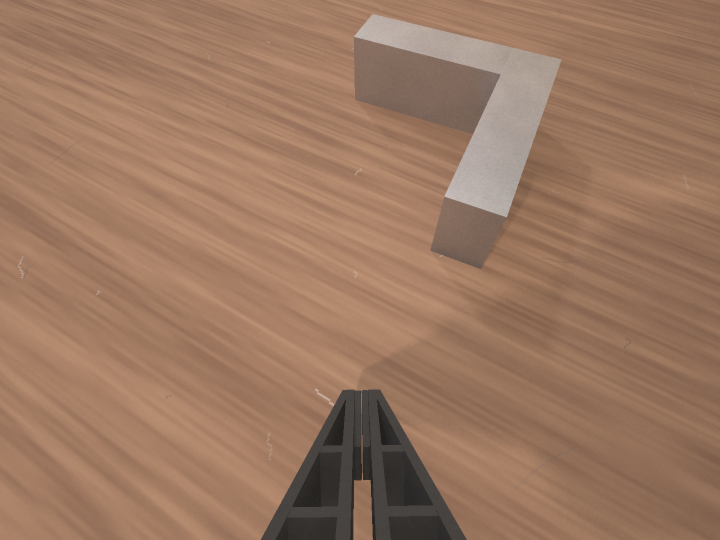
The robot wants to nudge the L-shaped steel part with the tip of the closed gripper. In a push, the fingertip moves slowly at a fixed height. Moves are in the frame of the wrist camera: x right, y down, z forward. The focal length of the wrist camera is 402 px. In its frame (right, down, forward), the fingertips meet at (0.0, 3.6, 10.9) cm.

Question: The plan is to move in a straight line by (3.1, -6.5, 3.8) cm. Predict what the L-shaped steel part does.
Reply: It slides along with almost no turn.

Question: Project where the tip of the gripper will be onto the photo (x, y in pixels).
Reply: (444, 191)
